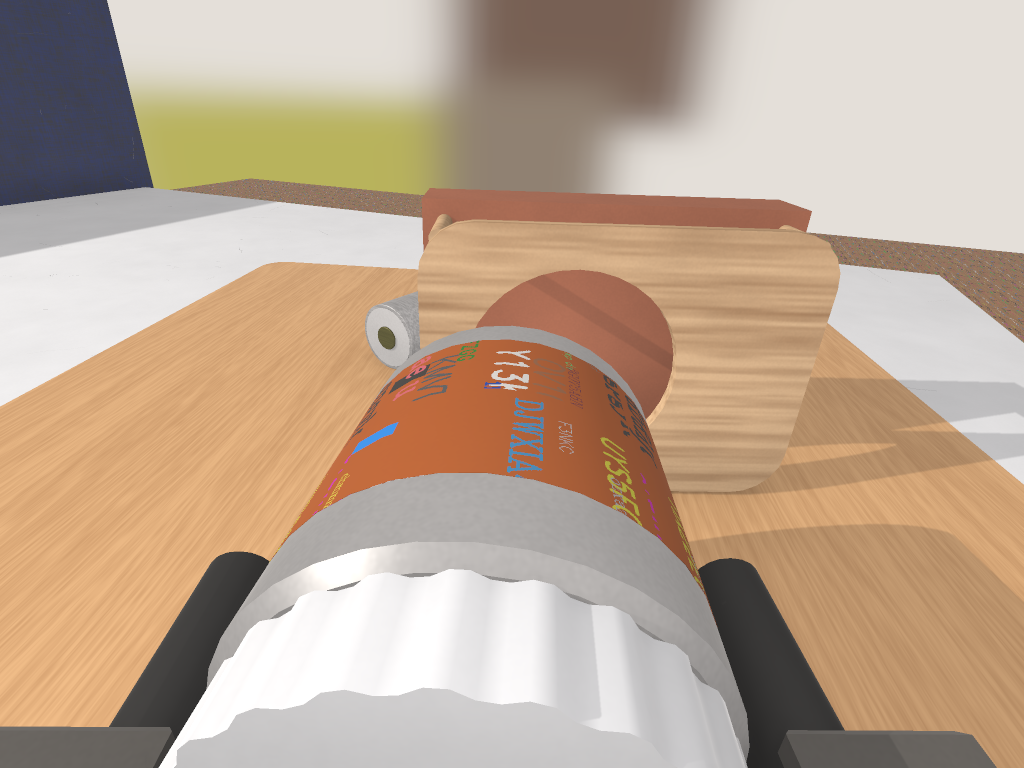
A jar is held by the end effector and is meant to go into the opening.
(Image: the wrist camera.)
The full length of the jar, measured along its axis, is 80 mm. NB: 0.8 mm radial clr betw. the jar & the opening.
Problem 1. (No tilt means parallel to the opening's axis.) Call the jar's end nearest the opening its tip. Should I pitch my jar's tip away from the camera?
No.
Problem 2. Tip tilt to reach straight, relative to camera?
3.3° toward the camera.
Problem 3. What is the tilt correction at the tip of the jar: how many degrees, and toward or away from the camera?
3.3° toward the camera
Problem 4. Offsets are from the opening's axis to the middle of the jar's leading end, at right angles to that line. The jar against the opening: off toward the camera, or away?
toward the camera
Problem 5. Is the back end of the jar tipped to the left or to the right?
left
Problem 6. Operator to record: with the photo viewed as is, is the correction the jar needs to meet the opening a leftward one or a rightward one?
Rightward
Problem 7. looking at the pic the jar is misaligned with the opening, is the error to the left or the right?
to the left
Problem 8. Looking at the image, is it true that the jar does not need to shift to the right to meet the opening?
No
